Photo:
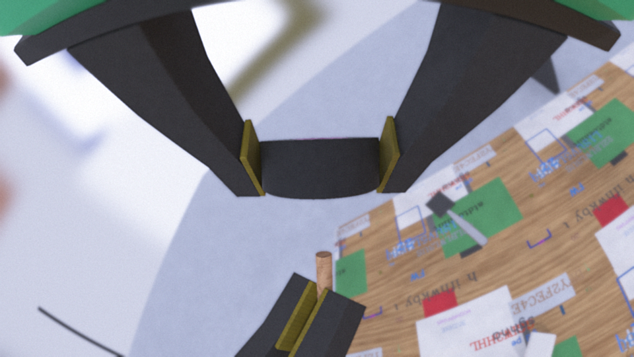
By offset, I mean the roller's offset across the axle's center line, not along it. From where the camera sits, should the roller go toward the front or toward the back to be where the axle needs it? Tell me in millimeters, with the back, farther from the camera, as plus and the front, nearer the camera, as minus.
-5.1 mm
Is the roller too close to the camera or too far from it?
Too far
